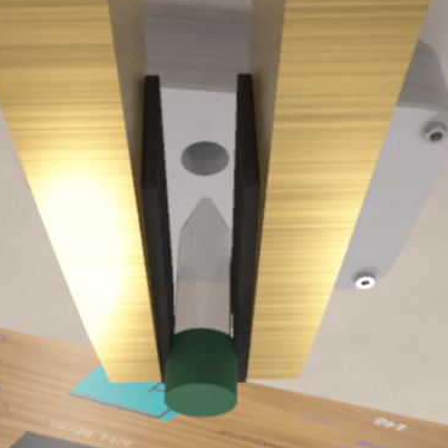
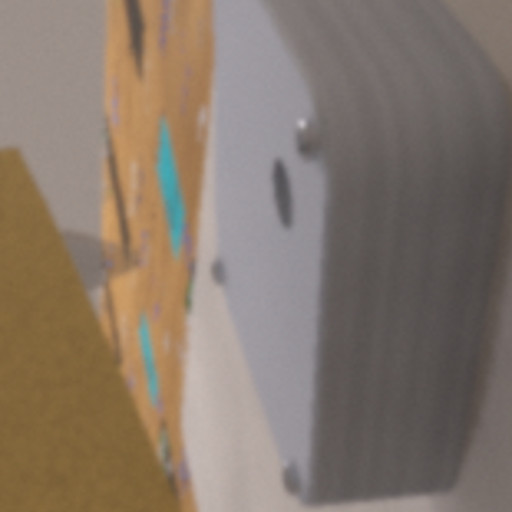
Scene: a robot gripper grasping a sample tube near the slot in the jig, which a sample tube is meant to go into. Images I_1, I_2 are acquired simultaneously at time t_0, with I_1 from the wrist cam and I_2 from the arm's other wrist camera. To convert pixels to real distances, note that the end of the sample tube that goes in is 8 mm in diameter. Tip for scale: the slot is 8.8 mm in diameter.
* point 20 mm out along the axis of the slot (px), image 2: [115, 216]
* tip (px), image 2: [136, 258]
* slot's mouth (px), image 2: [282, 194]
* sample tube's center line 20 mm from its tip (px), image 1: [203, 307]
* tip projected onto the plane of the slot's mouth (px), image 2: [306, 236]
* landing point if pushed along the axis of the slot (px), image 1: [204, 116]
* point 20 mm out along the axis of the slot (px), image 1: [207, 245]
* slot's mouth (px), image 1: [205, 159]
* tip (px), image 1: [206, 200]
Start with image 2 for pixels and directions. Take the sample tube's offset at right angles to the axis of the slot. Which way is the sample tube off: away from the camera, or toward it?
toward
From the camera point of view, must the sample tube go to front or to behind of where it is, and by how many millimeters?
To behind, 9 mm
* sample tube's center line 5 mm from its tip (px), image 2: [92, 262]
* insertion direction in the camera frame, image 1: [-0.02, -0.82, 0.58]
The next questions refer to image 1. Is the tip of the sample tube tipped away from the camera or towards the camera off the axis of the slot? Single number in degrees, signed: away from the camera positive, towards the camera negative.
0
